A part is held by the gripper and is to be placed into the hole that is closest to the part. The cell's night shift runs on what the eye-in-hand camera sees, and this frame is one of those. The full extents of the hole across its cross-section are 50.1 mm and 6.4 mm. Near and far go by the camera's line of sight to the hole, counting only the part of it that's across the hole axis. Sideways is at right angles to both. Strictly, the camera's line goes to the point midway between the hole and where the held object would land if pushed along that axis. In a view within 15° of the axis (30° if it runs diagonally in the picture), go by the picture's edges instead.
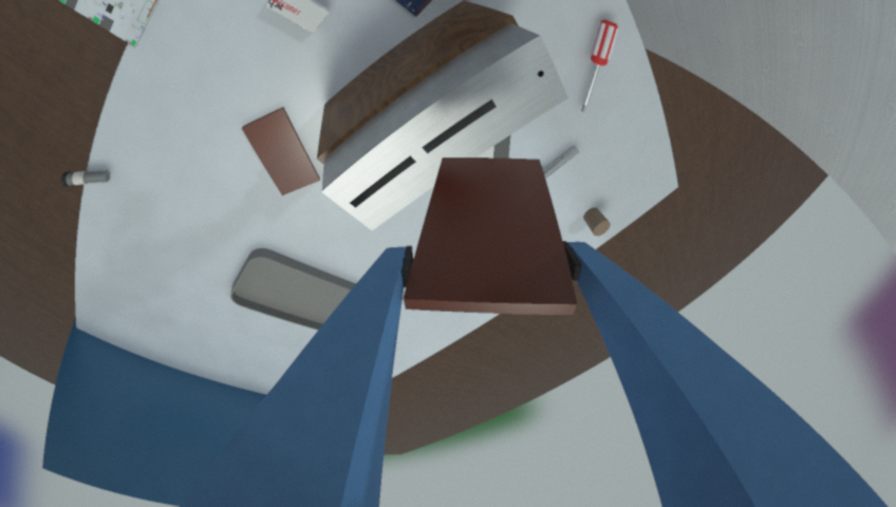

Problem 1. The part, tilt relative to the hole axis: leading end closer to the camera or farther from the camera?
Farther
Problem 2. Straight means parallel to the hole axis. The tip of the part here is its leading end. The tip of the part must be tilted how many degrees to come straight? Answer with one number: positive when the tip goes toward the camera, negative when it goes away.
+17°
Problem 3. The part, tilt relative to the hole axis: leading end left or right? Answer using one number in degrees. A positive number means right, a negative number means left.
13
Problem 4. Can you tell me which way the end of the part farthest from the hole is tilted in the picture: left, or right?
Left
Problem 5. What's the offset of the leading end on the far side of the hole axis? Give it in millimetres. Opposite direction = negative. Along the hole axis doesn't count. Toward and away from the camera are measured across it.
4
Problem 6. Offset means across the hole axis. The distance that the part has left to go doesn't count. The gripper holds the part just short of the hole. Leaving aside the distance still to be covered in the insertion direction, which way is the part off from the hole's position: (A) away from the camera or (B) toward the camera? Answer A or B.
A
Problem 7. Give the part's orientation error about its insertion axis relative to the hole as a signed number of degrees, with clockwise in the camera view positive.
30°
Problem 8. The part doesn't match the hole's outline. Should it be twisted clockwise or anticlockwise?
anticlockwise
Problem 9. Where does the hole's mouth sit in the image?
[459, 126]
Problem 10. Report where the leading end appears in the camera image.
[490, 161]
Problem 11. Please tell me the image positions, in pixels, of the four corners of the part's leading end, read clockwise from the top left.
[442, 157], [539, 159], [538, 167], [442, 165]
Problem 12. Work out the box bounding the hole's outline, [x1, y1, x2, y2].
[421, 98, 496, 154]
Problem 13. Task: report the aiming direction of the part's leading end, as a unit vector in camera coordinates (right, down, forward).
[0.10, -0.65, 0.76]
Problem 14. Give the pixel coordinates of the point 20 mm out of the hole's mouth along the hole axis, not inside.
[469, 142]
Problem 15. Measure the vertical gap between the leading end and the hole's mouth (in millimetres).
39
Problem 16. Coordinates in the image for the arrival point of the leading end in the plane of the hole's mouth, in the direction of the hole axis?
[467, 127]
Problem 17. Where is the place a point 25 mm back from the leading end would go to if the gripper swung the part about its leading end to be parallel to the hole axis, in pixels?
[510, 191]
